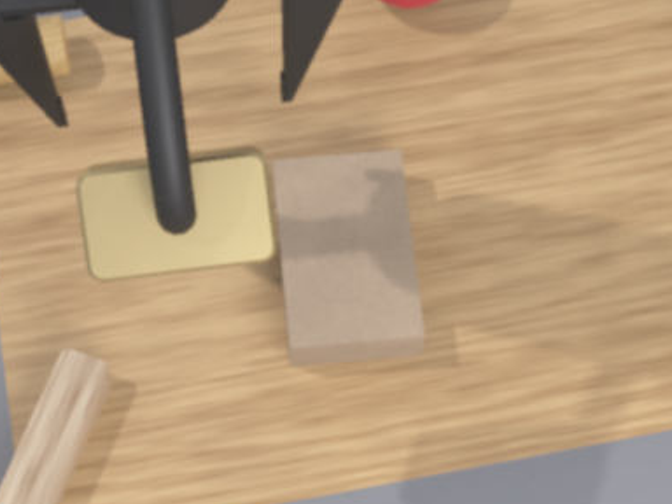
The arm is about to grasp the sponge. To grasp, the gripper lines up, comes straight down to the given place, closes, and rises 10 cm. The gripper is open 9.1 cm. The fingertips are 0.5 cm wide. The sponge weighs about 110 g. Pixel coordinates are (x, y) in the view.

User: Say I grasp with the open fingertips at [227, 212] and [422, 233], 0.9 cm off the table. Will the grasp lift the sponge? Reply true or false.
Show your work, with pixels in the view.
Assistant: Way in: clear.
The fingers overlap it by 1.7 cm from their tips.
Width at the pads: 6.2 cm
Once gripped, the pads press on it about 15° from head-on.
Weight: about 110 g
Center of mass: [345, 257], 1.8 cm horizontally from the middle of where it's gripped
The pads can hold that.
Answer: true
